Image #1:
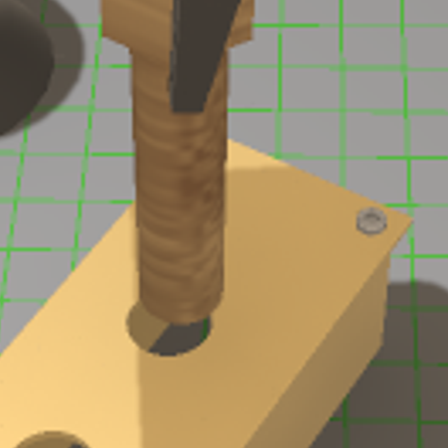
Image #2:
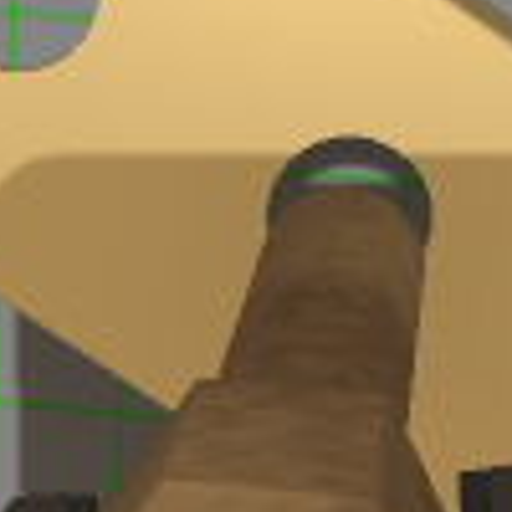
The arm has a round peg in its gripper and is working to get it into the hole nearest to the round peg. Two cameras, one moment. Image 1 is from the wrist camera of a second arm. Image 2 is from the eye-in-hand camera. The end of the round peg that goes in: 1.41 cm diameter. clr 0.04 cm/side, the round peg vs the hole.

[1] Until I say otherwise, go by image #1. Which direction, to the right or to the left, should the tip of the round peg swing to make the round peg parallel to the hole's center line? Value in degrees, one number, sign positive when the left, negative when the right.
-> -1
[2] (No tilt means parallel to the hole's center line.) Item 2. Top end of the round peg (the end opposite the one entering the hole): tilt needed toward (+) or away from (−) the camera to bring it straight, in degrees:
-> -2°
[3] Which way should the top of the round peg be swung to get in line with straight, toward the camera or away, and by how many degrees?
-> Away from the camera, 2°
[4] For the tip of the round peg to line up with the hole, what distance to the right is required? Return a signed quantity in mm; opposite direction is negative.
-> -2.2
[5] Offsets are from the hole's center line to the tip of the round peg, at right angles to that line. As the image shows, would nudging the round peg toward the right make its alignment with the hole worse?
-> Yes
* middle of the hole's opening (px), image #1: (169, 321)
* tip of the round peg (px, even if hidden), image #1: (181, 297)
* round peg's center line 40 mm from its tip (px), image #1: (179, 132)
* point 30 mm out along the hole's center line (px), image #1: (162, 202)
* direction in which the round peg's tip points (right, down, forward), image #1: [0.03, 0.58, 0.82]
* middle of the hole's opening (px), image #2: (349, 217)
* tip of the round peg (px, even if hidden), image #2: (343, 260)
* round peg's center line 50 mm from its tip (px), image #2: (299, 460)
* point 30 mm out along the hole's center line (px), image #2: (338, 307)
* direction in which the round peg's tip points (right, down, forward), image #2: [0.04, -0.25, 0.97]
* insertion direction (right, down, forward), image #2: [0.01, -0.23, 0.97]
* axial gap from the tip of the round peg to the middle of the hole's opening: 6.8 mm
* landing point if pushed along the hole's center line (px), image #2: (346, 241)
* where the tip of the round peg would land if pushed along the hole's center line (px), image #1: (182, 322)
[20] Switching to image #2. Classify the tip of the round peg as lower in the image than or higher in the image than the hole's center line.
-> lower
